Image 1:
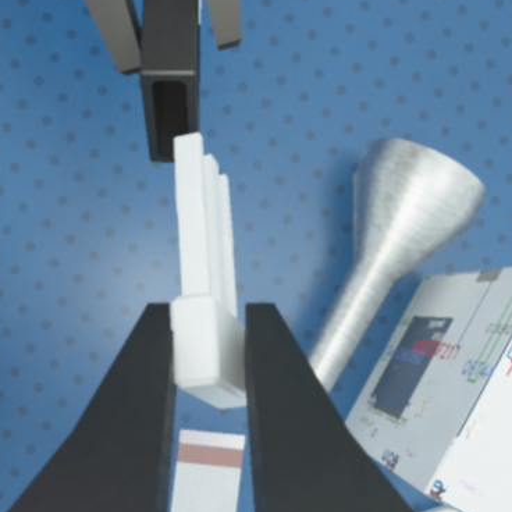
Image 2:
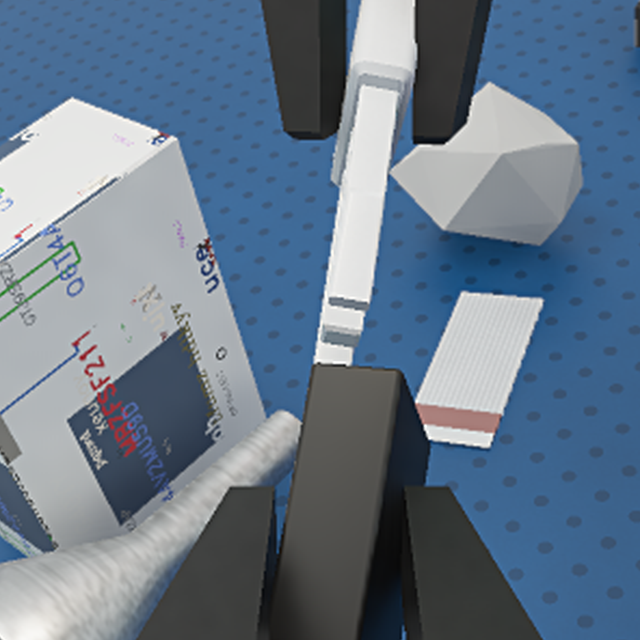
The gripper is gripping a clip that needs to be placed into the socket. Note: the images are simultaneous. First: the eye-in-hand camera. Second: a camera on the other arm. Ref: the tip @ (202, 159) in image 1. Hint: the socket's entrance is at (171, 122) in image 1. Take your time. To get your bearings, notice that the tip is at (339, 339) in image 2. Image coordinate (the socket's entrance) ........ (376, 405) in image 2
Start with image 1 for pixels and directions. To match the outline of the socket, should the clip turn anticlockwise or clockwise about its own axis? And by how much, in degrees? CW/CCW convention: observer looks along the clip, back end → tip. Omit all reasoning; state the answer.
Clockwise, 17.1°

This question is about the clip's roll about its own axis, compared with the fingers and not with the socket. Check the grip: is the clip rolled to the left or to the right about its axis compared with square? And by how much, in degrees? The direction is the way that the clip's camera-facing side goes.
Left, 16.9°

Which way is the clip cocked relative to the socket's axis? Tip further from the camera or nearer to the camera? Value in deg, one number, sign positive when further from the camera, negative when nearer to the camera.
-7.4

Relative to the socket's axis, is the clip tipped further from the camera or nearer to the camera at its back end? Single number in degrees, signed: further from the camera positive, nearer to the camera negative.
+7.4

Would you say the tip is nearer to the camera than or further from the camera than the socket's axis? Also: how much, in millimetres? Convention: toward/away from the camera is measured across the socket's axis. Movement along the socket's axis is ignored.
Further, 0.3 mm

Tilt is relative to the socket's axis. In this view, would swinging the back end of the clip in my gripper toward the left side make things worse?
No

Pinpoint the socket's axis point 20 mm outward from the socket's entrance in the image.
(169, 214)

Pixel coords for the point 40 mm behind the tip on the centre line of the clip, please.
(215, 373)

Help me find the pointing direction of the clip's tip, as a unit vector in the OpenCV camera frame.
[-0.06, -0.96, 0.27]

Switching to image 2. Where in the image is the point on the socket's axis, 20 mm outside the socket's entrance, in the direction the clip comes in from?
(402, 247)

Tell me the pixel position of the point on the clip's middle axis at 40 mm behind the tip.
(378, 71)

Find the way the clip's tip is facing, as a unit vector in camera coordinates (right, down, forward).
[-0.13, 0.93, -0.35]

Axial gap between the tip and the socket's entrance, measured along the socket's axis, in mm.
8.0 mm

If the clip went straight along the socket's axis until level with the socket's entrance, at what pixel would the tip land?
(328, 402)

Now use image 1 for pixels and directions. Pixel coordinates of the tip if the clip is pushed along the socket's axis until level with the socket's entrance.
(202, 123)
